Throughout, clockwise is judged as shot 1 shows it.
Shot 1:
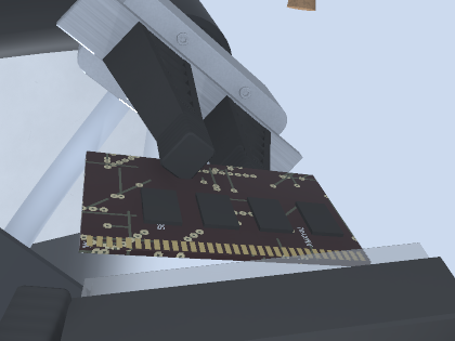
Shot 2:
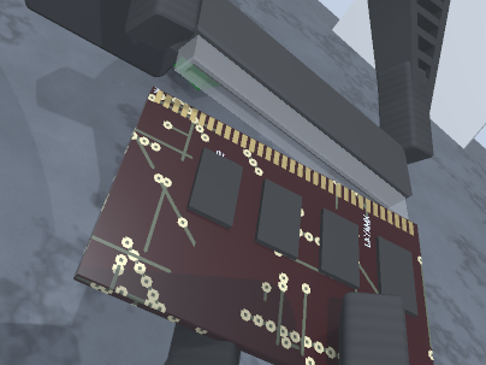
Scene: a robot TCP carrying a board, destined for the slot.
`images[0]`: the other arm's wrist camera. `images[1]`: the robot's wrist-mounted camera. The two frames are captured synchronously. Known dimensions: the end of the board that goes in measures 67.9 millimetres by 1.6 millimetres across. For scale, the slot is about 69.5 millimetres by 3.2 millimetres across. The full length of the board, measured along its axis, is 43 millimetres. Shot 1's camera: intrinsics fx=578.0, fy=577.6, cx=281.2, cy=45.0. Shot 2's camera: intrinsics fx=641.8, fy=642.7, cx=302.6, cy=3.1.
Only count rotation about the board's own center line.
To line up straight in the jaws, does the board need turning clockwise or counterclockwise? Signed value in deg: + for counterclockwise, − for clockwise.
-31
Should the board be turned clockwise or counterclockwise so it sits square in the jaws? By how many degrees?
31° clockwise
